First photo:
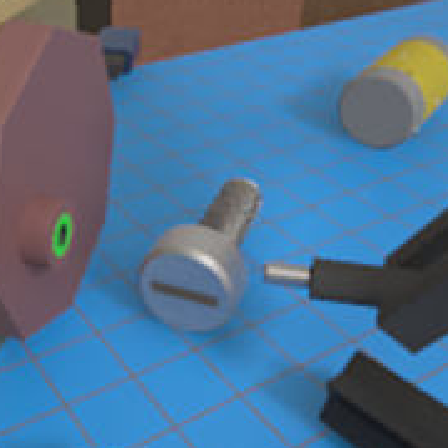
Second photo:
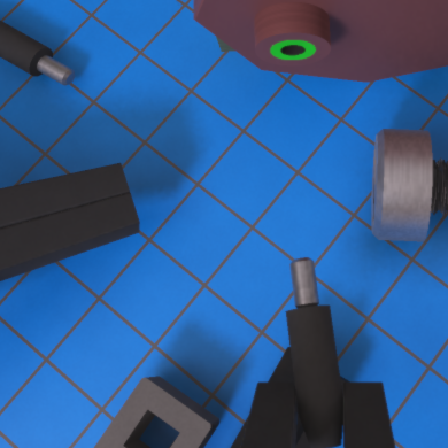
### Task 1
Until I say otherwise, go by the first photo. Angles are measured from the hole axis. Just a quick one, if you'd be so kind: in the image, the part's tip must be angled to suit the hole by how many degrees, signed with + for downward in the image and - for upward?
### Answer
-3°
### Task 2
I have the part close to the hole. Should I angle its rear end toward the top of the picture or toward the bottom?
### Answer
Bottom
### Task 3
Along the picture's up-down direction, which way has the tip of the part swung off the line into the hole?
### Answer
Downward
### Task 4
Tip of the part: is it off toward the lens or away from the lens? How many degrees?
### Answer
Toward the lens, 4°
